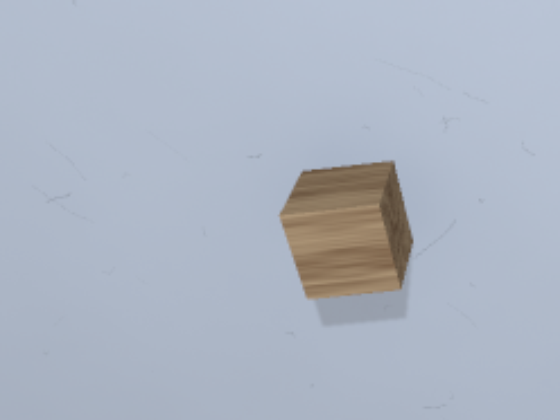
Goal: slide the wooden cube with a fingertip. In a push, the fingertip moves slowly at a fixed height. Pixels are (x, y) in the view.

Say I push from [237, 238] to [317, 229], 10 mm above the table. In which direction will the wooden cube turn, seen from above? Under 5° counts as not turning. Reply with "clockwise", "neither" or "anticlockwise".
neither
